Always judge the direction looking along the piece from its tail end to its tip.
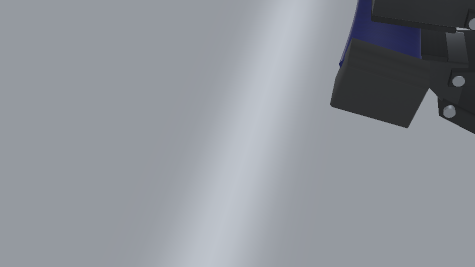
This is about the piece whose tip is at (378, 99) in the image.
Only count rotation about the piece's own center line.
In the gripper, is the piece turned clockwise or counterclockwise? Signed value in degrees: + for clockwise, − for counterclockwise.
-10

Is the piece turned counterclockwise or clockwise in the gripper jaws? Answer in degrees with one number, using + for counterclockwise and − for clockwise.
+10

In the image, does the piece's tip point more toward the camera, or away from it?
toward
